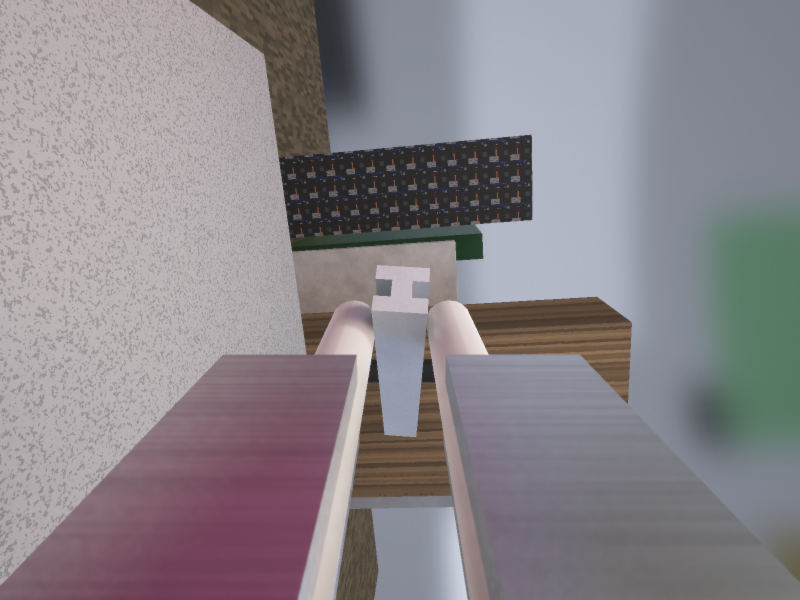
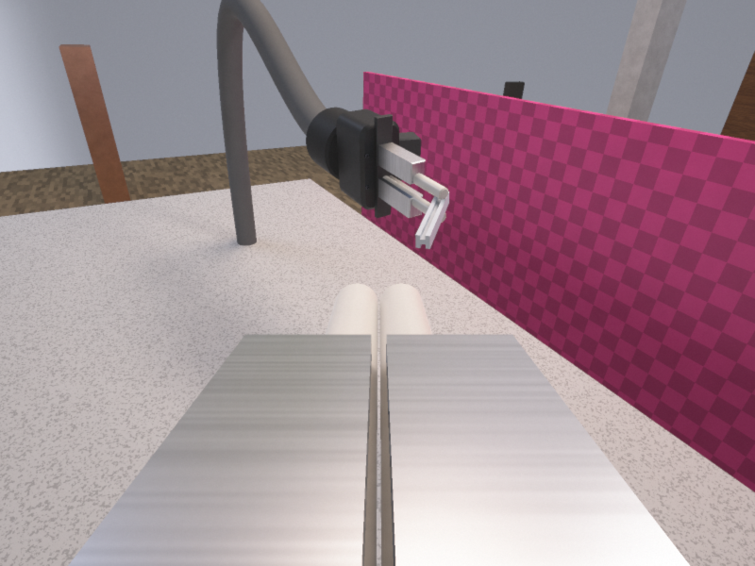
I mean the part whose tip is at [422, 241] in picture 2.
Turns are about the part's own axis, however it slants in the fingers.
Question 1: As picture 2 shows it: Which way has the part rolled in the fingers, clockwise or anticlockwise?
Anticlockwise
